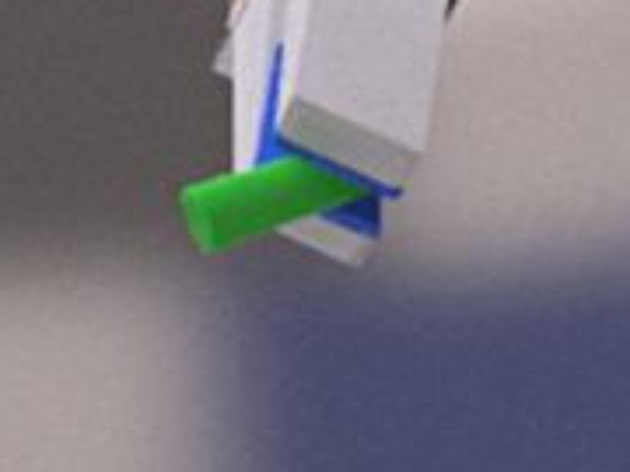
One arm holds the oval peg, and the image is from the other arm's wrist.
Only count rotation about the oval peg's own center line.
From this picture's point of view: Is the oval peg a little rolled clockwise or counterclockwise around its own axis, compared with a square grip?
Clockwise

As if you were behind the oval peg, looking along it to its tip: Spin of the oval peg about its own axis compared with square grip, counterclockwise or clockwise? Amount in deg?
Counterclockwise, 29°

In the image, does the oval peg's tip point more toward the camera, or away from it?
Toward

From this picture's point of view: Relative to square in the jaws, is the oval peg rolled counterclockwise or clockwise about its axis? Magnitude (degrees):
Clockwise, 29°
